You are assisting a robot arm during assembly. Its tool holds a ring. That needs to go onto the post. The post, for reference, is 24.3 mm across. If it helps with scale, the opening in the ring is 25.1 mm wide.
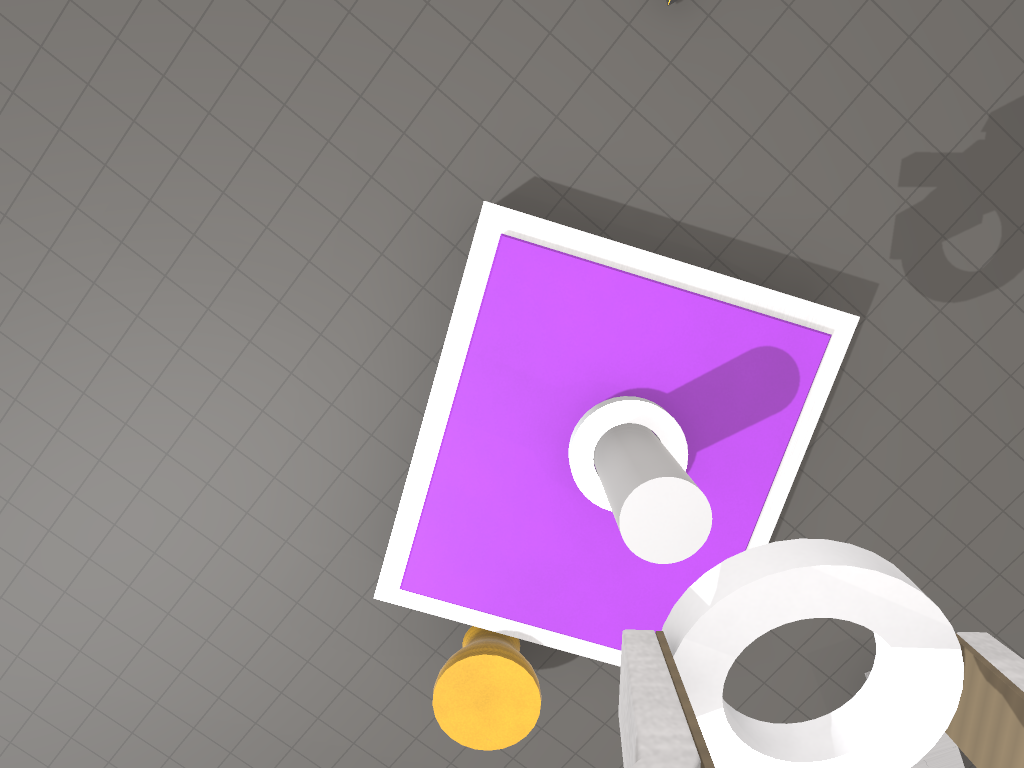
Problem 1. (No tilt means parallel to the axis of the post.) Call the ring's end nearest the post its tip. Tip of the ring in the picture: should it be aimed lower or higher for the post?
lower
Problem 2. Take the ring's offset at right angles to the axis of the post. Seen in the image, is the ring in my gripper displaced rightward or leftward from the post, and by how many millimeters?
Rightward, 4 mm
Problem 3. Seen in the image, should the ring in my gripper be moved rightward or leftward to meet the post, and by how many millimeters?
Leftward, 4 mm
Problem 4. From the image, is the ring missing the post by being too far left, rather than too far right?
No
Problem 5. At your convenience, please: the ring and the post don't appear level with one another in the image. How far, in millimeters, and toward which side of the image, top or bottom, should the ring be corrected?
Toward the bottom, 6 mm
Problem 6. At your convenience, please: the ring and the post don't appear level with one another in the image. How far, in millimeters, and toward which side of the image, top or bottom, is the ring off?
Toward the top, 6 mm
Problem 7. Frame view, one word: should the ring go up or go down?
down
